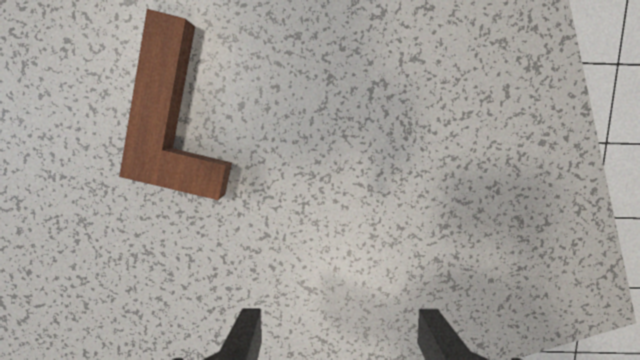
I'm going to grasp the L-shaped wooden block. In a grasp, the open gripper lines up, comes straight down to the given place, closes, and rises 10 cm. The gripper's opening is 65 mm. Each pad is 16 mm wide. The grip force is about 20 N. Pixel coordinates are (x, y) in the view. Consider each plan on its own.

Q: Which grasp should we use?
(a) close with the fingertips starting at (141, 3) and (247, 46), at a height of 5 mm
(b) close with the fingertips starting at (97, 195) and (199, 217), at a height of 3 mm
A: (a)
